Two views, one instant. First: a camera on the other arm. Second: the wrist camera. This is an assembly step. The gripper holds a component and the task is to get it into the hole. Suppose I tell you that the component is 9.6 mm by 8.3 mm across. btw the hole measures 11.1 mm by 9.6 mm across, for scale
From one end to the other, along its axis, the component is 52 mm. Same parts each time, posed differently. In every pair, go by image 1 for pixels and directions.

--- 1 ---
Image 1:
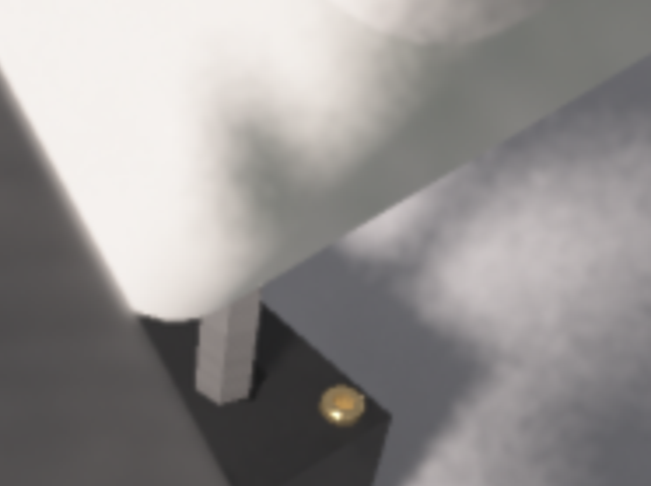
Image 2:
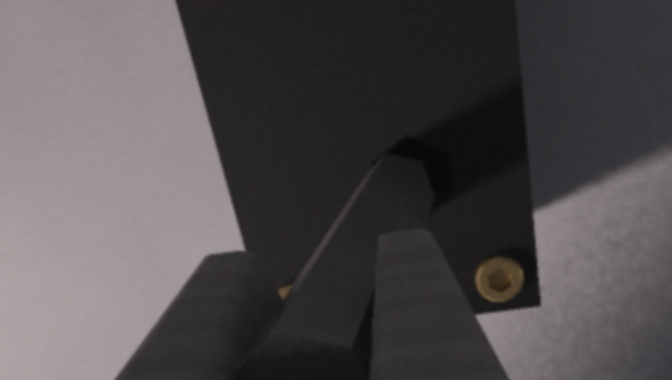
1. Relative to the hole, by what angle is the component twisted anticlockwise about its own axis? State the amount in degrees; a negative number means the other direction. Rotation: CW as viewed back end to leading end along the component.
11

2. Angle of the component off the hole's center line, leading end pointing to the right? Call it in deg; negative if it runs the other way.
2
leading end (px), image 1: (223, 380)

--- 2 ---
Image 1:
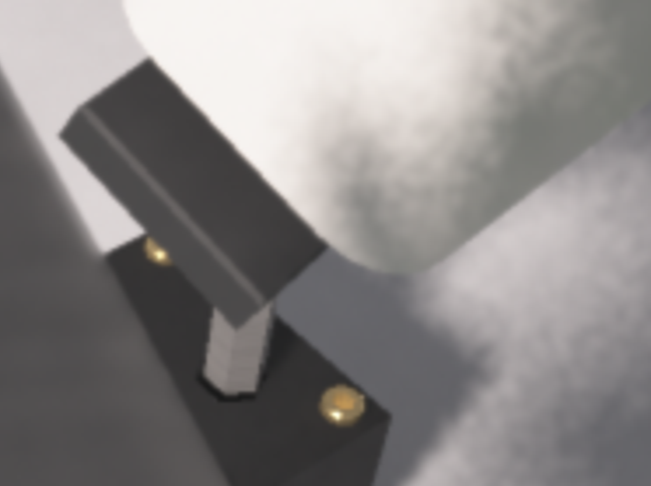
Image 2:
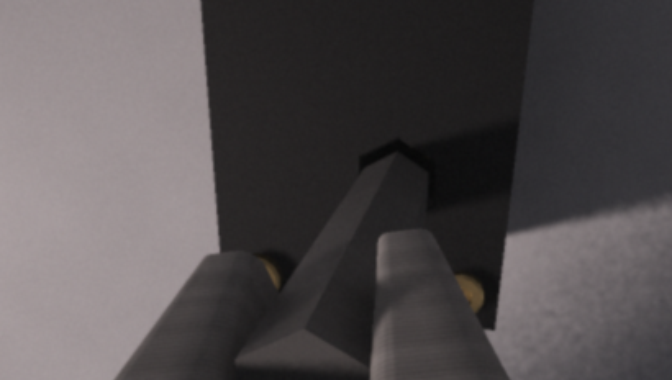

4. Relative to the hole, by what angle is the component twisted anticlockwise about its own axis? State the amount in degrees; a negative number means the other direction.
0

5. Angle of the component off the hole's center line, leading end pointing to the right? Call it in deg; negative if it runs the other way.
0
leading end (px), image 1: (234, 372)

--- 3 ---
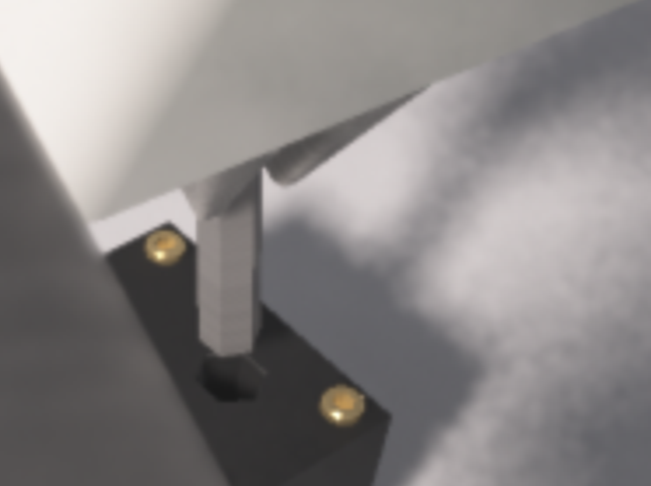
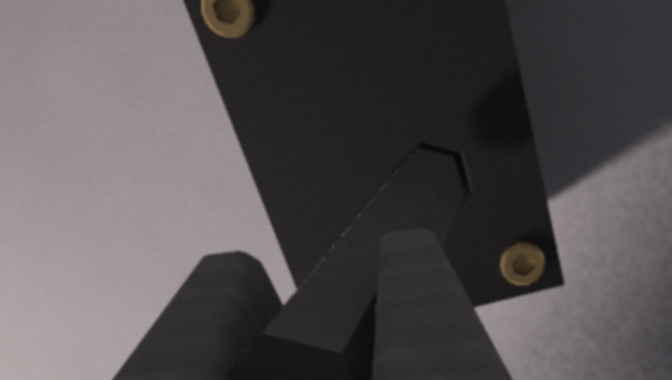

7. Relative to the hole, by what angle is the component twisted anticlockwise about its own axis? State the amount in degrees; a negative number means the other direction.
3

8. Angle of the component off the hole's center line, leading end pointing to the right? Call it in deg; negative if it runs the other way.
6
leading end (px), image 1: (229, 333)

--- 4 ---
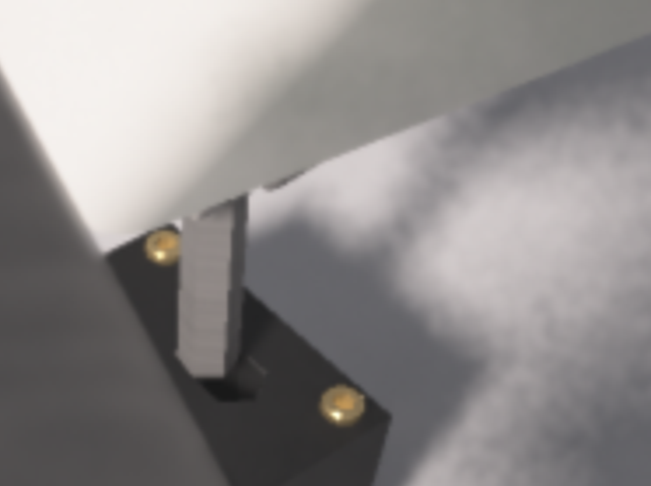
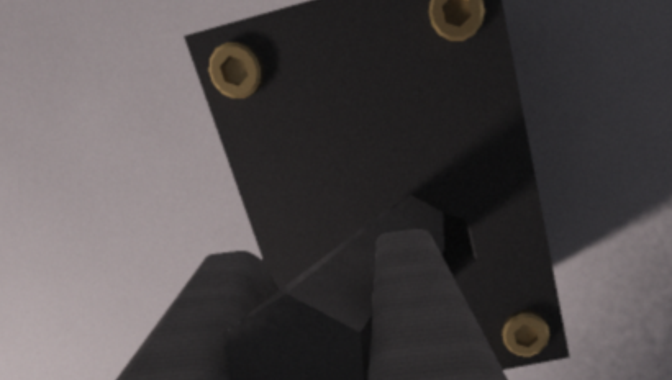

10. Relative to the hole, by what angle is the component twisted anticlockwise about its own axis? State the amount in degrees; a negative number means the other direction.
-11

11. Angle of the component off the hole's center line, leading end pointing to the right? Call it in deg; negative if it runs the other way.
4
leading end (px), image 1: (207, 357)

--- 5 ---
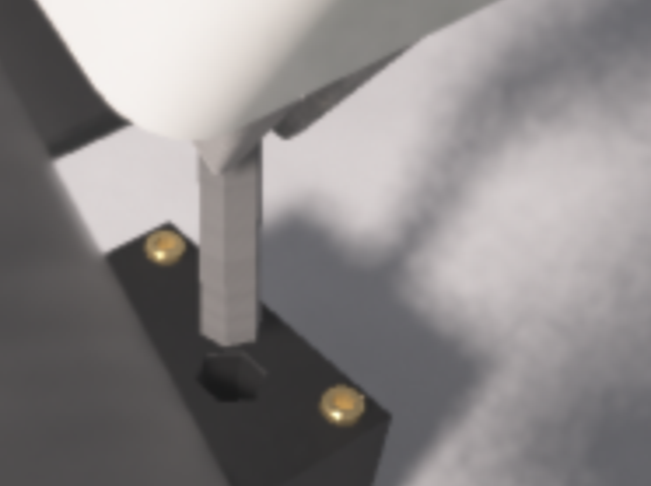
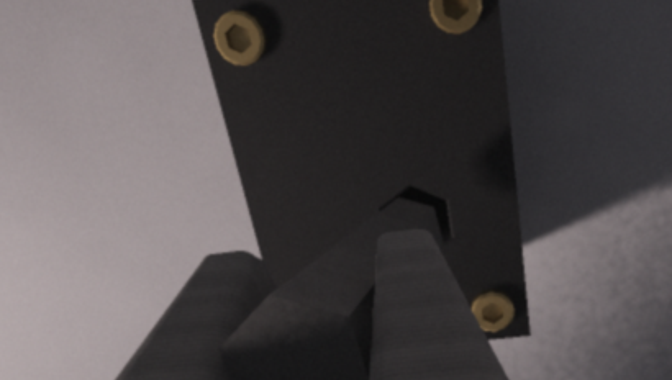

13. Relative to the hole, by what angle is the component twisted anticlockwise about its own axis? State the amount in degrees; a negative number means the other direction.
8

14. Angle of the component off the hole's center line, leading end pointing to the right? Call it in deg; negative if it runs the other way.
7
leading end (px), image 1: (230, 326)
